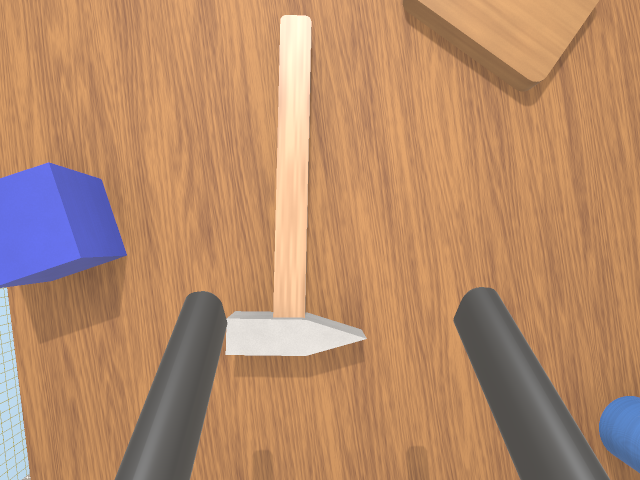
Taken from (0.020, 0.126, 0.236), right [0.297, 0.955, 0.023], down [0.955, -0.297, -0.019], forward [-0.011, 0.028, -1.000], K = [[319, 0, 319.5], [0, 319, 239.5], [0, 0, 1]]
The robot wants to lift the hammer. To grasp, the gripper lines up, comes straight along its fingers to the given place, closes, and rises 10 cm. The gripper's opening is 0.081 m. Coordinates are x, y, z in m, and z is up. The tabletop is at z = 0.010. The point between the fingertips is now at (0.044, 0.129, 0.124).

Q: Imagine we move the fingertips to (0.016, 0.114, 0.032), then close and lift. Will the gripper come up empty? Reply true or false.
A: true
